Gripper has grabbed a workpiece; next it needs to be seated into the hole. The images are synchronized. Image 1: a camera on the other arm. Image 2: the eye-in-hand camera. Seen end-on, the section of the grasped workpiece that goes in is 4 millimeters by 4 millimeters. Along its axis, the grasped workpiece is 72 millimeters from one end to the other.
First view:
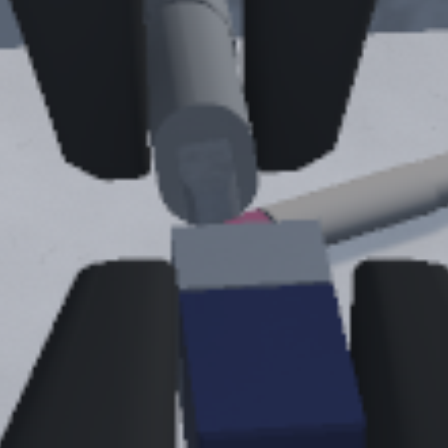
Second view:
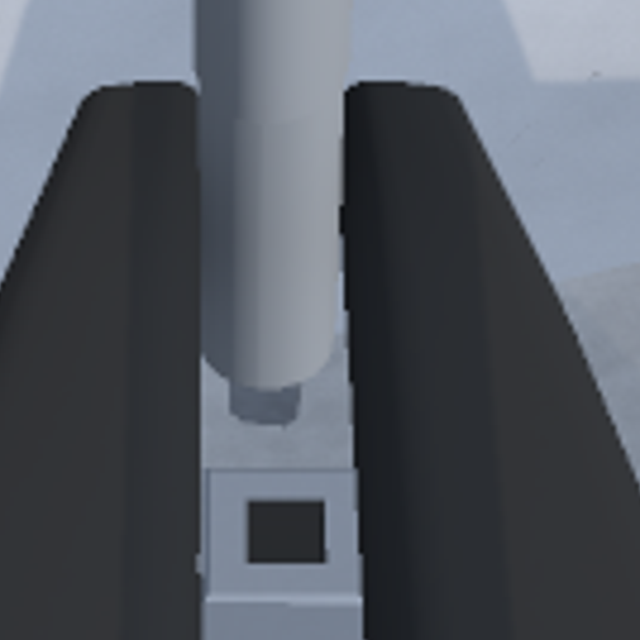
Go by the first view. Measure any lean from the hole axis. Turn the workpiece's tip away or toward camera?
away
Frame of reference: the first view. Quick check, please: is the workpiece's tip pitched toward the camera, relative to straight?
Yes
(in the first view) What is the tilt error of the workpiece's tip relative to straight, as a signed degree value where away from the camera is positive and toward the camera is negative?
-5°
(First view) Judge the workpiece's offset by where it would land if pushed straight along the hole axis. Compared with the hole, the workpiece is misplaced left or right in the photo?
Left
